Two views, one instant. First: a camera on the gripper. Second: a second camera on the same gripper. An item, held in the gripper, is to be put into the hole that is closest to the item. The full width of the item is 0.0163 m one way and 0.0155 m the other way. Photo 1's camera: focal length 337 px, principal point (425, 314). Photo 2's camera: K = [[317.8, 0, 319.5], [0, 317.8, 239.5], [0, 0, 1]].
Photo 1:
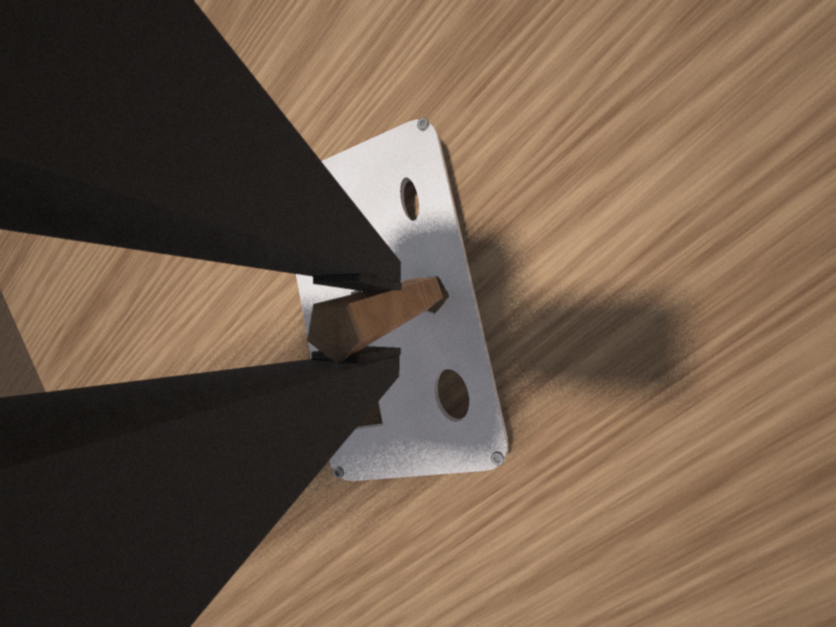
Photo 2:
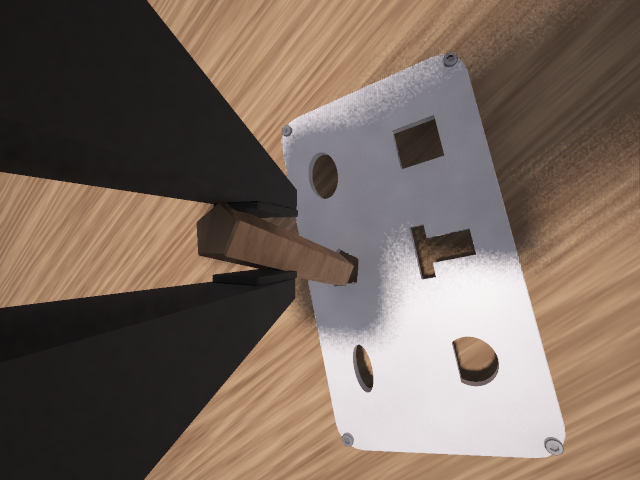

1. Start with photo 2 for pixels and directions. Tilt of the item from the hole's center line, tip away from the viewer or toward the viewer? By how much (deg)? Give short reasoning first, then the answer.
Tip at (338, 270)
50 mm back along its center line: (282, 252)
If it were straight, that would be at (286, 280)
The difference has a component of 0.8 px away from the viewer
At about 2.4 px/mm, that's 0.8 / 2.4 = 0.3 mm
Its back end leans asin(0.3 / 50) = 0° that way
Answer: 0°
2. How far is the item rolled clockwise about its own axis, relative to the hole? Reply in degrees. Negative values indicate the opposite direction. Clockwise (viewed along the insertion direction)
13
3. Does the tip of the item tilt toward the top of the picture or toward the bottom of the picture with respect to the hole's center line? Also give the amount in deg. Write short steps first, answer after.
Tip at (338, 270)
50 mm back along its center line: (282, 252)
If it were straight, that would be at (286, 280)
The difference has a component of 28.2 px toward the top of the picture
At about 2.8 px/mm, that's 28.2 / 2.8 = 10.1 mm
Its back end leans asin(10.1 / 50) = 12° that way, so its tip points toward the bottom of the picture
Answer: down, 12°
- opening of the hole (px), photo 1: (429, 294)
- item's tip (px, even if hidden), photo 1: (426, 292)
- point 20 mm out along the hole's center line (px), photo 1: (415, 291)
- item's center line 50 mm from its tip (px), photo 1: (385, 309)
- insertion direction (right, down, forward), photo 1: [0.33, 0.02, 0.94]
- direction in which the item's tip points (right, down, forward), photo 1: [0.29, -0.18, 0.94]
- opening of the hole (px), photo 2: (342, 268)
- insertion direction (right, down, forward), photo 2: [0.42, 0.02, 0.91]
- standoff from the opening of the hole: 4.8 mm
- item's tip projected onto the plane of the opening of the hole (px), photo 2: (342, 270)
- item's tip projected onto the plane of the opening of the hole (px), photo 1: (430, 292)
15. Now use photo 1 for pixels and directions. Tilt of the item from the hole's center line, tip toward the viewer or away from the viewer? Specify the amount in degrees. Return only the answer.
away, 5°
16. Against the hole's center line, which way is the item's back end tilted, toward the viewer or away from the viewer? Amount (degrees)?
toward, 5°
